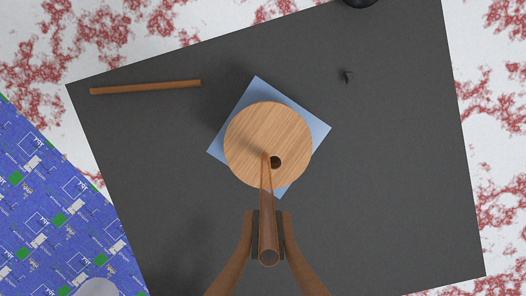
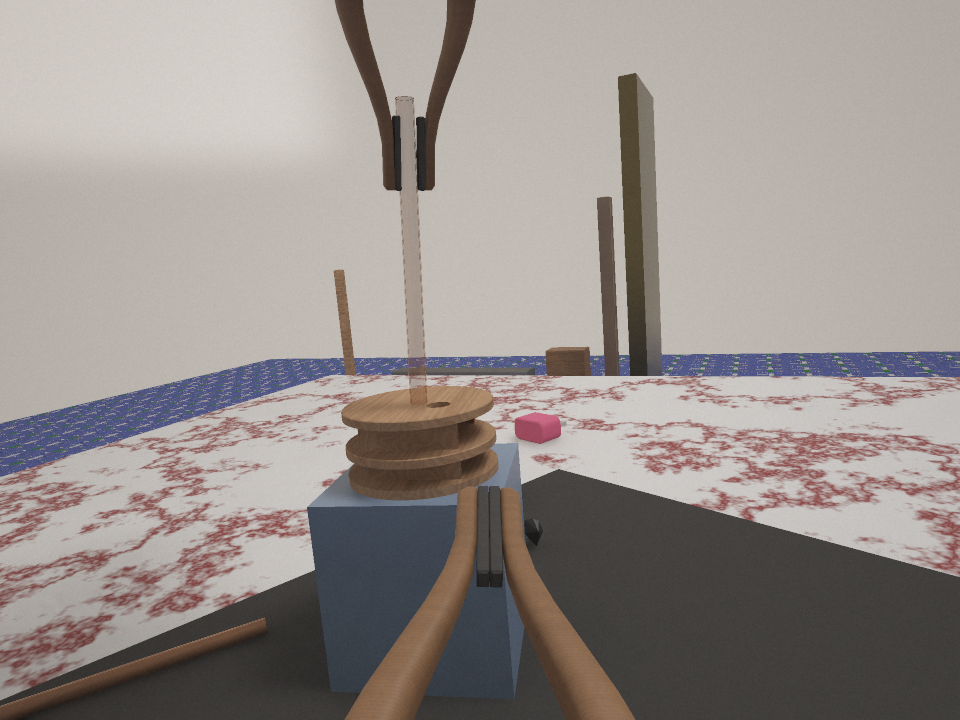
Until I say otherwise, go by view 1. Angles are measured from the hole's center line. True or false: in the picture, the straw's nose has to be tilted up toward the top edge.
False
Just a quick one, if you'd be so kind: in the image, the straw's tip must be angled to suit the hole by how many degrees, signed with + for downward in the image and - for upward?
+3.6°
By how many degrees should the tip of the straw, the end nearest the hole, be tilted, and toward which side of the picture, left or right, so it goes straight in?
1.7° to the right
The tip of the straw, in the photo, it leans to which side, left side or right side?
left
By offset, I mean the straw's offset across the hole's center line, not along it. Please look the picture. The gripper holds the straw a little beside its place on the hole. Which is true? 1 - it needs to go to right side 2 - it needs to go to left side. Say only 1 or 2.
1
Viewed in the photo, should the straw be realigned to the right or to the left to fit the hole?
Right
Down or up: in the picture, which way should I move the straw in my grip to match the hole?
down
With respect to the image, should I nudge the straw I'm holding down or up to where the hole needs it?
down
